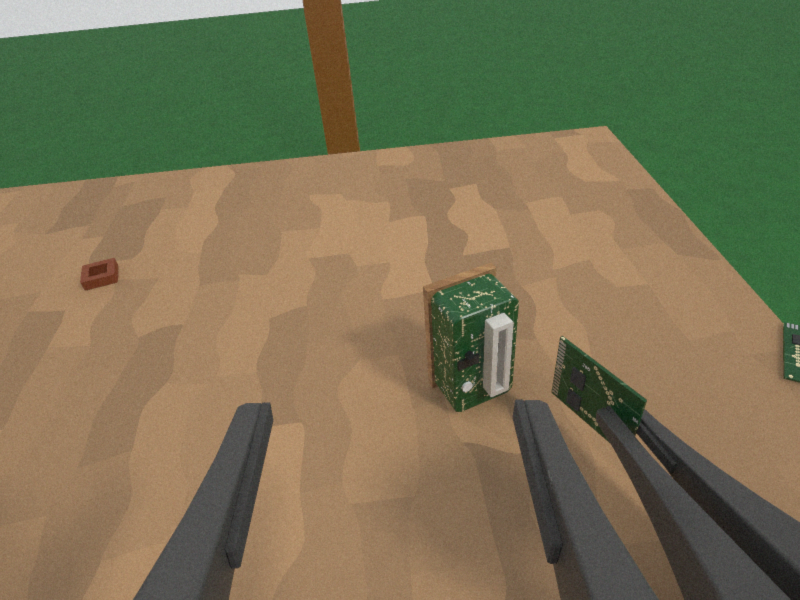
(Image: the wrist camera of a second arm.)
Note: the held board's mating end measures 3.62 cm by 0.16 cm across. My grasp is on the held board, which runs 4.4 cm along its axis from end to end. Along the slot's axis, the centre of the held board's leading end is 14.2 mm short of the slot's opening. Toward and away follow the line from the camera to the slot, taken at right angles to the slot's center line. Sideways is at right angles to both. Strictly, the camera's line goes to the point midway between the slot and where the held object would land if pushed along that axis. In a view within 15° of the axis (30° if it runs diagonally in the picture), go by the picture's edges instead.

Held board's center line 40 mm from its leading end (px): [628, 423]

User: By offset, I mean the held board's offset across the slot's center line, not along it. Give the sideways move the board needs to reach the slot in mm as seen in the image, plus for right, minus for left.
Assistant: -17.3 mm

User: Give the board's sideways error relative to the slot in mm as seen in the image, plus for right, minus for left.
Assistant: +17.3 mm
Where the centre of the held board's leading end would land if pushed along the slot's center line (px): [537, 345]
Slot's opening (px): [501, 361]
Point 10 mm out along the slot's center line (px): [513, 375]
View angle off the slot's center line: 55°
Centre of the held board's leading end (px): [556, 365]

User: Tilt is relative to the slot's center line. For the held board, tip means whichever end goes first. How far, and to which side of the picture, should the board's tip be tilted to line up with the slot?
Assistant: 7° to the right

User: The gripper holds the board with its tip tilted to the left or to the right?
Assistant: The tip is tilted to the left.
